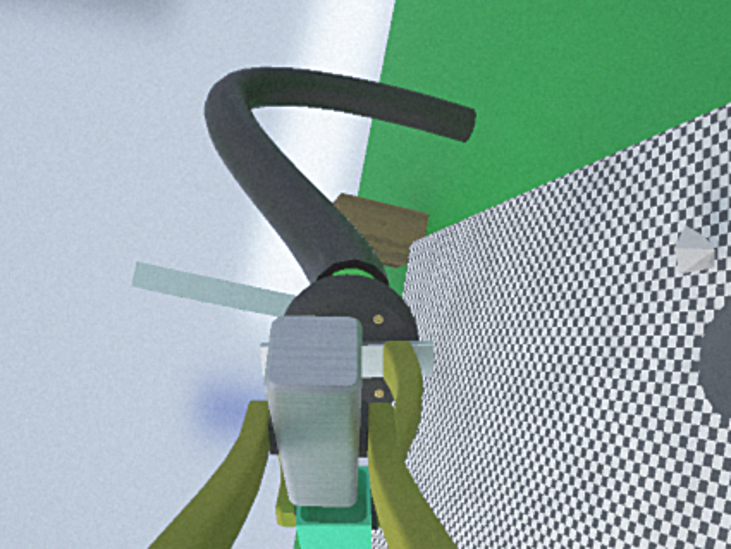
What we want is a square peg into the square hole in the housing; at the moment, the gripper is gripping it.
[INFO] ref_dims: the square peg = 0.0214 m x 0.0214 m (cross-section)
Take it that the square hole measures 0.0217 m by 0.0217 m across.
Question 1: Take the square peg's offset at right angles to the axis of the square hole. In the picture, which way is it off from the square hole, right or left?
left
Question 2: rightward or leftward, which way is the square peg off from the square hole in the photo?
leftward
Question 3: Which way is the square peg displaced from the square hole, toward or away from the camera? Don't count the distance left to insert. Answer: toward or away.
away
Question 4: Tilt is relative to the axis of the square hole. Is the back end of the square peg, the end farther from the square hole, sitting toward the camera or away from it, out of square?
Toward the camera
